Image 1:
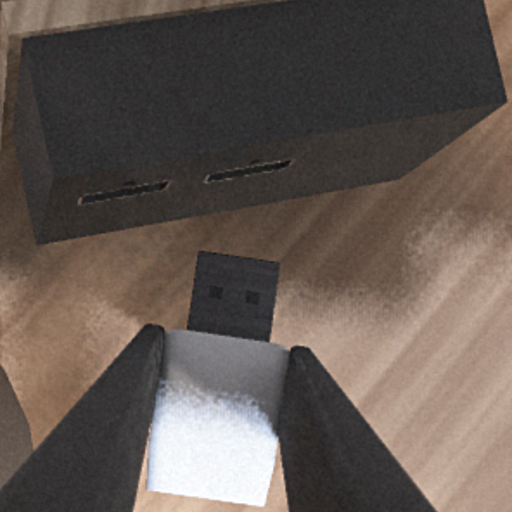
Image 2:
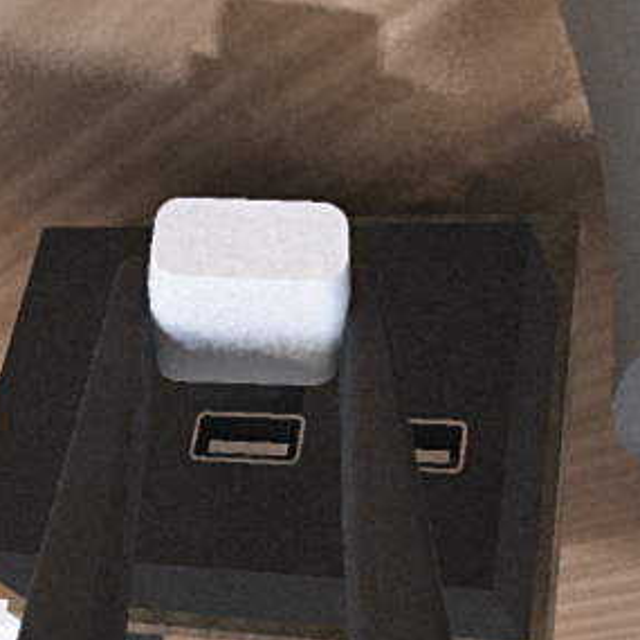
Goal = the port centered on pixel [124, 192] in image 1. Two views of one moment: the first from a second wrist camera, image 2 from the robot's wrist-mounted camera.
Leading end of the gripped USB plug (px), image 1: (238, 259)
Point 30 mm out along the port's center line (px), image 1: (169, 397)
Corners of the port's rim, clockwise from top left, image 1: (82, 195), (169, 180), (163, 189), (79, 204)
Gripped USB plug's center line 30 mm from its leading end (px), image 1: (209, 464)
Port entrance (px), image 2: (405, 444)
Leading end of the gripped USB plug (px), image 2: (245, 393)
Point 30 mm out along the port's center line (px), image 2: (322, 320)
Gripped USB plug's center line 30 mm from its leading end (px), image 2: (250, 264)
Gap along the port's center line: 12.5 mm
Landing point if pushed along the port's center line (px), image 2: (283, 438)
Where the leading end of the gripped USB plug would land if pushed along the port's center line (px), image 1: (219, 176)

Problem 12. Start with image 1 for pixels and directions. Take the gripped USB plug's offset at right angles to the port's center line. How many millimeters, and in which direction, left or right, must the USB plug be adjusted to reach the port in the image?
14.0 mm, left

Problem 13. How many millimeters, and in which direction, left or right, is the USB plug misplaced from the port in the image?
14.0 mm, right

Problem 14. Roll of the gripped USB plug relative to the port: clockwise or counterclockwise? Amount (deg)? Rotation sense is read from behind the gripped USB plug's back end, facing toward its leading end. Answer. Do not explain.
Counterclockwise, 9°

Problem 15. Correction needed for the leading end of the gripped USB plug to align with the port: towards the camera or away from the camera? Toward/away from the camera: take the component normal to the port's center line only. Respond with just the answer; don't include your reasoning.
Towards

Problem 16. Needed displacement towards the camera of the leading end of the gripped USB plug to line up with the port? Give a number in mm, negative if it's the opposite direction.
3.1

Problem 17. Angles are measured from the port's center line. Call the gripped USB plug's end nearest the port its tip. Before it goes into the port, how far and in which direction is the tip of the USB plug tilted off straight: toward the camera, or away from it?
4° away from the camera

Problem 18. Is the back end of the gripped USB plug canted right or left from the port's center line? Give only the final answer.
Left

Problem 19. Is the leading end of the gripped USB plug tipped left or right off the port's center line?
Right
